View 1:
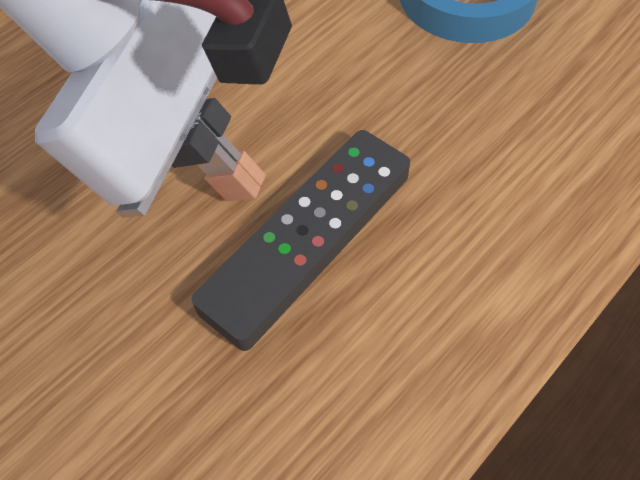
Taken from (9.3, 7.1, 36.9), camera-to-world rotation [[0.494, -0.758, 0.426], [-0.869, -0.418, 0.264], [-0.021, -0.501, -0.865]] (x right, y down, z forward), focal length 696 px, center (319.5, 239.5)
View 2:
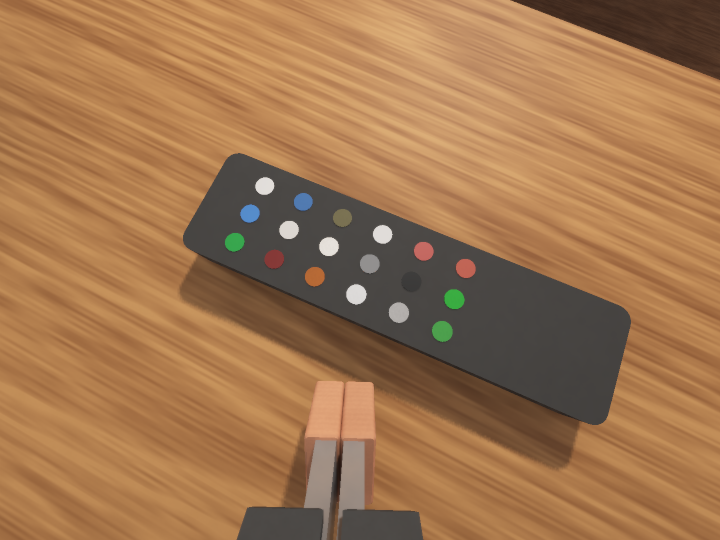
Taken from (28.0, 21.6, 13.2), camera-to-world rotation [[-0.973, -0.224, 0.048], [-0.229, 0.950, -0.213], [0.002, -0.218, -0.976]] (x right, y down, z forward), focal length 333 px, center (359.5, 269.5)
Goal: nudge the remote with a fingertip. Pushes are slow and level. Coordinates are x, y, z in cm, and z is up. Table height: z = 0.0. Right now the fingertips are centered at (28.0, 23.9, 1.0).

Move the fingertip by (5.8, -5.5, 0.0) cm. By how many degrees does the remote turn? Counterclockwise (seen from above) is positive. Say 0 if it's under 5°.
-15
